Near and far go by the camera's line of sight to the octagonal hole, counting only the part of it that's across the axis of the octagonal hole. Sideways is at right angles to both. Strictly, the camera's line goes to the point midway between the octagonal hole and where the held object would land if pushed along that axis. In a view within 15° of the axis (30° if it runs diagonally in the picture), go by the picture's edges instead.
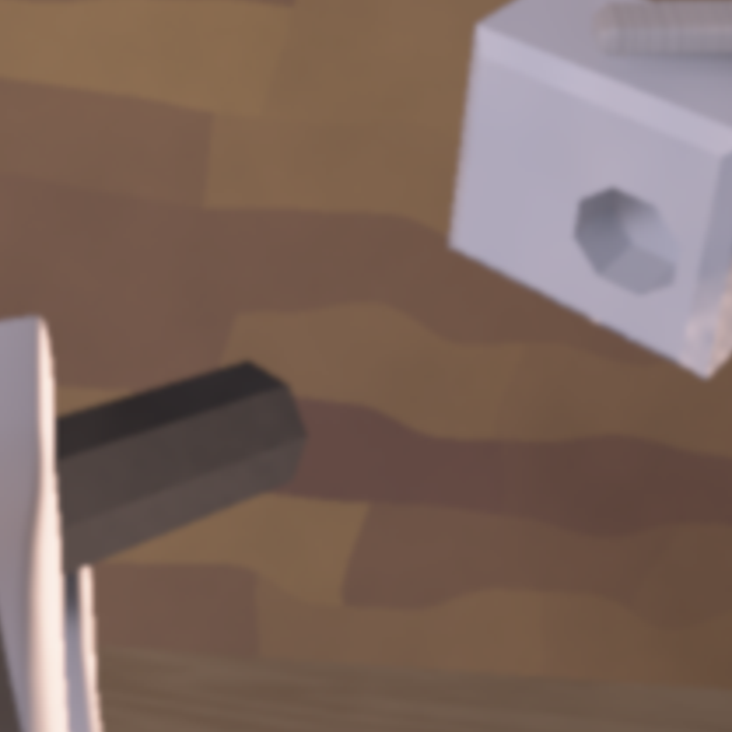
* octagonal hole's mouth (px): (625, 241)
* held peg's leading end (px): (250, 426)
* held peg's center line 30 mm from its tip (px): (72, 489)
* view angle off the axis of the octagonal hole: 40°
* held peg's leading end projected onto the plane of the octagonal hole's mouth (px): (532, 207)
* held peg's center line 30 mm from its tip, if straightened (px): (46, 585)
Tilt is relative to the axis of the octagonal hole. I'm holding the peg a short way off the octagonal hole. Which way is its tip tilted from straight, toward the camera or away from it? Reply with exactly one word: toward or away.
away
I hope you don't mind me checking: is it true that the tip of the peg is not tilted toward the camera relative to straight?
Yes
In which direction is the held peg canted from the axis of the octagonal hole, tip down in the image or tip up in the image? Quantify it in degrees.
down, 9°
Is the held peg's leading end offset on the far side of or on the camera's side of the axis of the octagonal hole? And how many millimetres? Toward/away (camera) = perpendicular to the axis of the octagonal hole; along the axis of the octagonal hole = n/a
far side, 7.7 mm
